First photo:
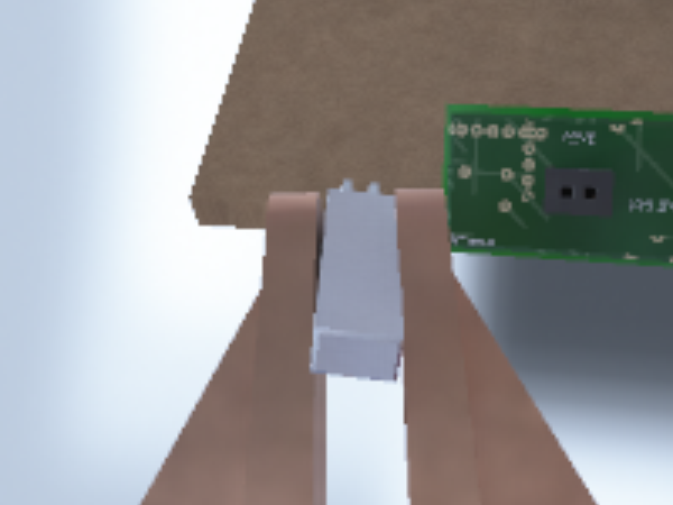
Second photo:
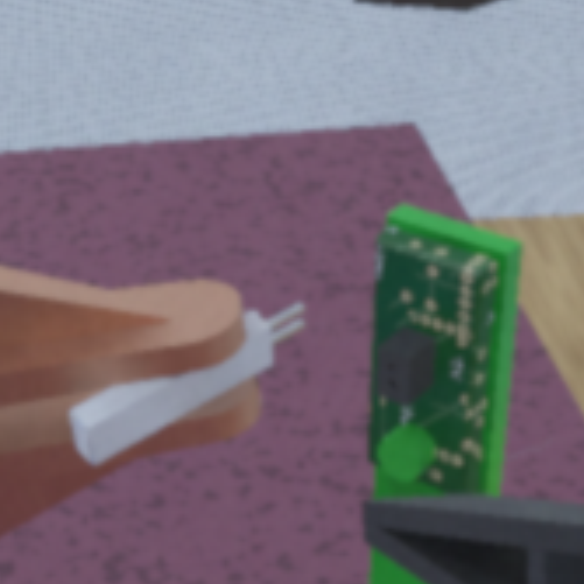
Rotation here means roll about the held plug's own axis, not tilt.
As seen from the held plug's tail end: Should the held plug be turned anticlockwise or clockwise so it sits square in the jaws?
anticlockwise
